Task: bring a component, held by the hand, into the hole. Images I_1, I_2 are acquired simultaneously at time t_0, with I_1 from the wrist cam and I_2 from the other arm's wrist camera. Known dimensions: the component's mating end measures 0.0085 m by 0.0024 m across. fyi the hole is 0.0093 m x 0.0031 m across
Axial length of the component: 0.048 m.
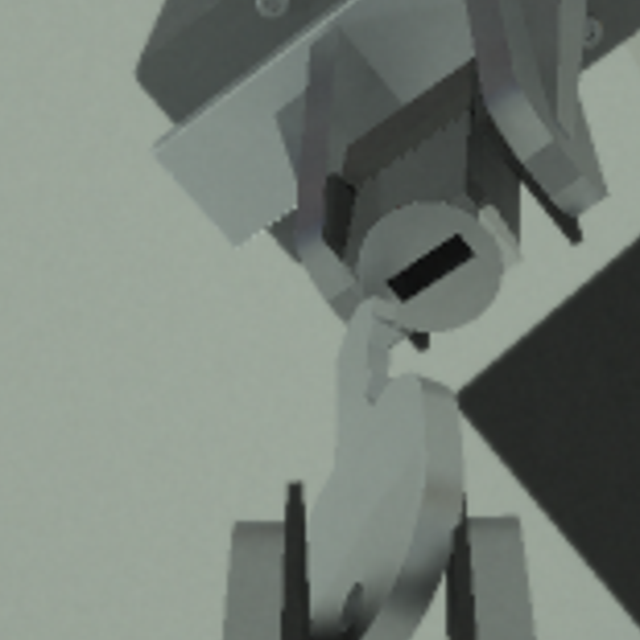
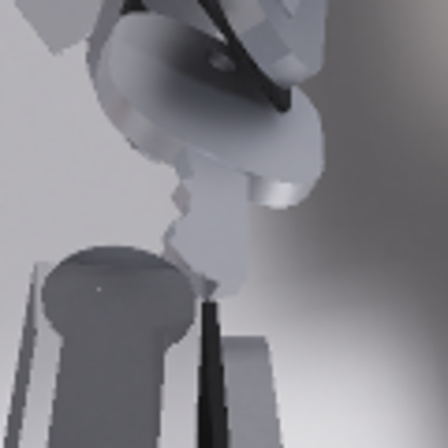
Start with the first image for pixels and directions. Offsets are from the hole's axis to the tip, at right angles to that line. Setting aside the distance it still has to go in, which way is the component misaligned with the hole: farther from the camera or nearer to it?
Farther

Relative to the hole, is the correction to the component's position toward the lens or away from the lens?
Toward the lens

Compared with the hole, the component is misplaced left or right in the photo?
Left

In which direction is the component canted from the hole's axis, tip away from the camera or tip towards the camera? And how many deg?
towards, 6°

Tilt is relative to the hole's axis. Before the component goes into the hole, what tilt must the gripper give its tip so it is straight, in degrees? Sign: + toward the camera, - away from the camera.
-6°

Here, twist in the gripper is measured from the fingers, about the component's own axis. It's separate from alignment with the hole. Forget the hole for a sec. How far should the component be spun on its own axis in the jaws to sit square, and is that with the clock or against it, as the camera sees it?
27 degrees against the clock

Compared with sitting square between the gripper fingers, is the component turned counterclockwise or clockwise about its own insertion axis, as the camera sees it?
Clockwise

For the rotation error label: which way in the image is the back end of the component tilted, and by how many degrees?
Right, 5°

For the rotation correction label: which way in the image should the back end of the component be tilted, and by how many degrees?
Left, 5°

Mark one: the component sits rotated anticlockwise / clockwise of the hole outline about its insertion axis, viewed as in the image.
anticlockwise
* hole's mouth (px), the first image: (430, 268)
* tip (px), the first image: (365, 315)
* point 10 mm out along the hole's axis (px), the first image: (425, 314)
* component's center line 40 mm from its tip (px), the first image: (369, 590)
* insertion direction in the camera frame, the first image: [0.07, -0.41, 0.91]
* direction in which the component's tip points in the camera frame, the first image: [-0.01, -0.50, 0.86]
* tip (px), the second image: (201, 286)
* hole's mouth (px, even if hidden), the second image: (118, 303)
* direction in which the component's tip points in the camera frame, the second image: [-0.08, 0.48, -0.87]
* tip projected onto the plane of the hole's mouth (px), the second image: (200, 304)
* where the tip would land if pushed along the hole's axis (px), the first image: (367, 304)

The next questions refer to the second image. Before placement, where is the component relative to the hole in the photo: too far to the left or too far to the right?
It's too far to the right.

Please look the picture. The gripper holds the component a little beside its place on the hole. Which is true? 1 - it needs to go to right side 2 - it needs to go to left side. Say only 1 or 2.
2

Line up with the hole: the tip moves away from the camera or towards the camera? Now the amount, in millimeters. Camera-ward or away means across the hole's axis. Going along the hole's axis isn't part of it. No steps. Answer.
away, 0.7 mm

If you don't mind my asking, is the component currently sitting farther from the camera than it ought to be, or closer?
closer
